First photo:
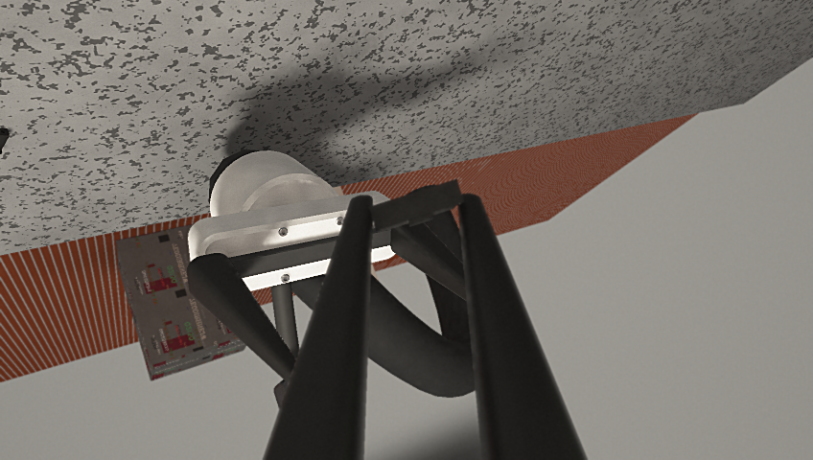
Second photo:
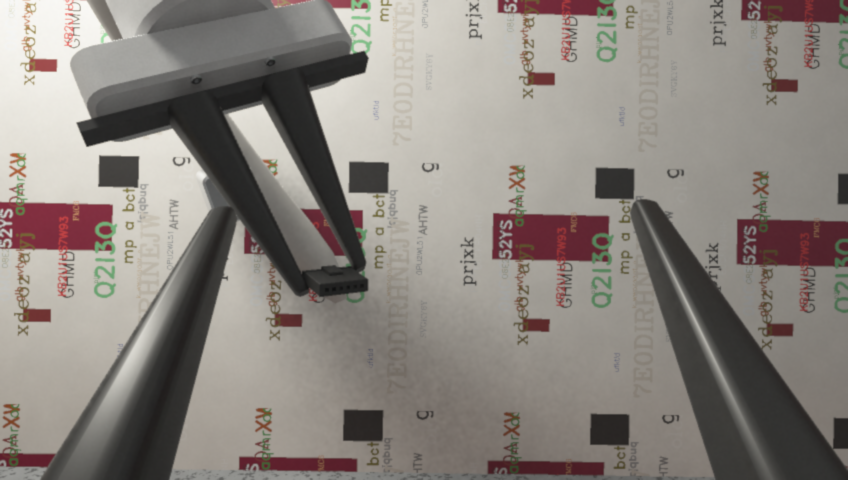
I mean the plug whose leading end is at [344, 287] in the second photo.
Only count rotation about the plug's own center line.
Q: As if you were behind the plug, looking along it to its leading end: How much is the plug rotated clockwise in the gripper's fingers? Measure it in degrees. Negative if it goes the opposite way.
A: -16.9
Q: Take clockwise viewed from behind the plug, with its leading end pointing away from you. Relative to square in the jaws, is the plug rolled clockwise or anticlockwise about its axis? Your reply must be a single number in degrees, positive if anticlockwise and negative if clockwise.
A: 16.9
